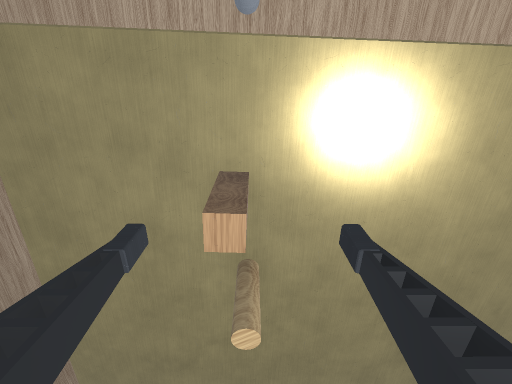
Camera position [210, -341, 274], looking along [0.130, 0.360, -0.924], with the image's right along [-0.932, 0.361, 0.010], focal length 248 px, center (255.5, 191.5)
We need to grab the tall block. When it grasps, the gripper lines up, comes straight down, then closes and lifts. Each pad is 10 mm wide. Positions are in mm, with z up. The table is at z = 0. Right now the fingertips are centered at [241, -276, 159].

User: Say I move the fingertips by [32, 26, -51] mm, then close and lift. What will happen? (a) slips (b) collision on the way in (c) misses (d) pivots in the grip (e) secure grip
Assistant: c

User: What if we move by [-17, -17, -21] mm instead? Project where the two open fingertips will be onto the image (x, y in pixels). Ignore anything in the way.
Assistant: [171, 182] and [349, 182]

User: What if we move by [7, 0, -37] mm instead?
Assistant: [160, 207] and [312, 208]

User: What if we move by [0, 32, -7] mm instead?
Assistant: [179, 269] and [348, 269]

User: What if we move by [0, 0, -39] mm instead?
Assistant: [170, 203] and [321, 203]
